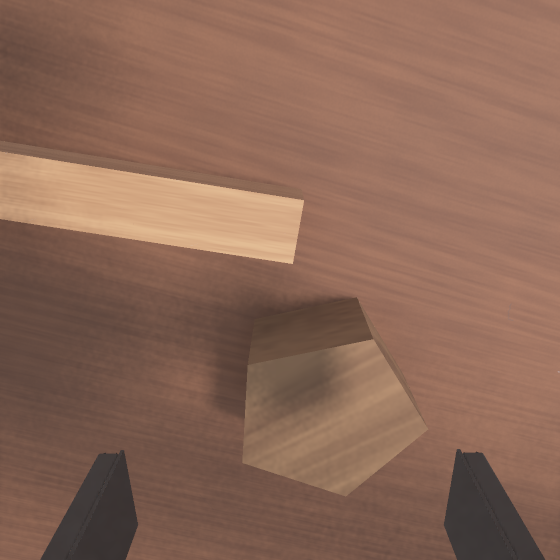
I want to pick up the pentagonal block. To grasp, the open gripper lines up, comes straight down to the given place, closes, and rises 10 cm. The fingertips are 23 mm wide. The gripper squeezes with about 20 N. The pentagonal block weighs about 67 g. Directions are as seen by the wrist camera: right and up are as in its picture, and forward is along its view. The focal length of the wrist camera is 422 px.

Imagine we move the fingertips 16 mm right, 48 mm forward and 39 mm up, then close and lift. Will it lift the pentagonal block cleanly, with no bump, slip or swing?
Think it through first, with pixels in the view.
Open fingertips: (225, 308) and (440, 307)
Their height above the table: 26 mm
Way in: clear.
The fingers overlap it by 9 mm from their tips.
They only catch its edge, so the first finger pushes it aside.
Answer: No

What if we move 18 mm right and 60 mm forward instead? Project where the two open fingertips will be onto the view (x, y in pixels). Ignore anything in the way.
(234, 409) and (431, 408)

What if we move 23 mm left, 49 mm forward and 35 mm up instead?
(114, 320) and (326, 318)

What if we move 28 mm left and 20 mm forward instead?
(56, 453) and (318, 452)

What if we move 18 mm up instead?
(131, 411) and (449, 409)

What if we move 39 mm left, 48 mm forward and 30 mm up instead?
(68, 334) and (280, 333)

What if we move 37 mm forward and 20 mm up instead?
(171, 369) and (403, 368)

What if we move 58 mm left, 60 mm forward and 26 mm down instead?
(34, 478) and (230, 477)

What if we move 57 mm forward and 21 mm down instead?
(186, 469) and (386, 468)
